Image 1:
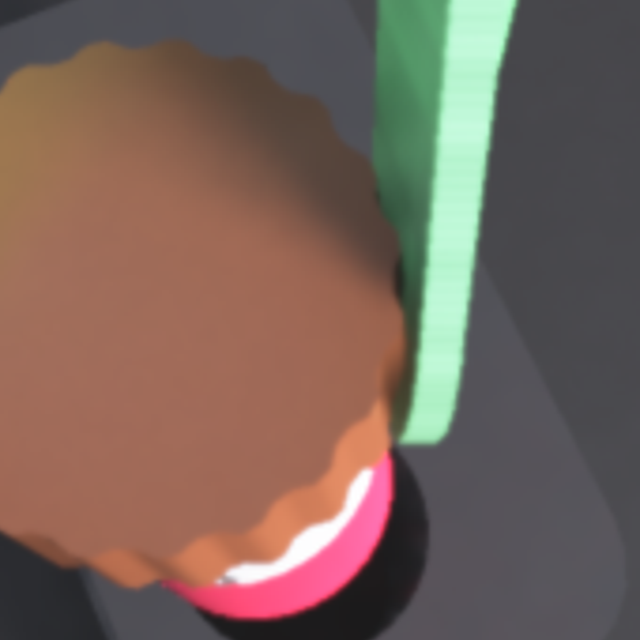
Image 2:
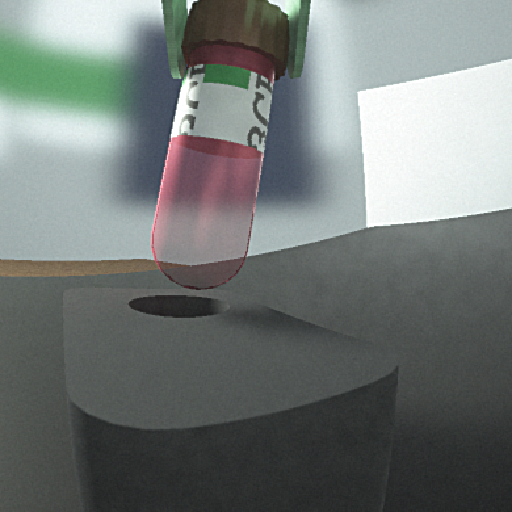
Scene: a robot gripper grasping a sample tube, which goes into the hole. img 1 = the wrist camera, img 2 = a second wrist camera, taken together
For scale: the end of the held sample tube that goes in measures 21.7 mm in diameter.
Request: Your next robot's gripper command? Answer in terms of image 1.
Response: Tilt the sample tube's top 9° to the right, pivoting on its tip. Shift the sample tube 3.0 mm to the right and 1.6 mm toward the bottom of the picture. Then push it straight in.
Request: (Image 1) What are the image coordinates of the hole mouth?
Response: (298, 529)
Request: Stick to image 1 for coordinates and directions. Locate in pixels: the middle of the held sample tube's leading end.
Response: (266, 500)
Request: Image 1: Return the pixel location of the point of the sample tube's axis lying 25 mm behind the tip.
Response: (231, 445)
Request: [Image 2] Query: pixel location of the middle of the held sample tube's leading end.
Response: (191, 287)
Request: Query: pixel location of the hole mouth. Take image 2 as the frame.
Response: (178, 305)
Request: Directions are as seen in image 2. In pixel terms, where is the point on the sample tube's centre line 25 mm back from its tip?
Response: (210, 181)
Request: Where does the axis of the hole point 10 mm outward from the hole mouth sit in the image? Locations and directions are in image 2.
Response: (179, 264)
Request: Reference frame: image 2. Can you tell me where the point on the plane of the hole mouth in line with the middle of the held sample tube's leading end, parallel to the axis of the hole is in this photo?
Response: (191, 307)
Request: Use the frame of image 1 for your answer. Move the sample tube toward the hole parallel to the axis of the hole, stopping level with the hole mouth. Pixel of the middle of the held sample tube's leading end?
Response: (262, 510)
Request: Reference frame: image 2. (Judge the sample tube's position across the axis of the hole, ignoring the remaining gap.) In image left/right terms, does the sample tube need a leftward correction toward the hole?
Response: Yes
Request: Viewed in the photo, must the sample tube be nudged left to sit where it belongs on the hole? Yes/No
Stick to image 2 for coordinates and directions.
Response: Yes
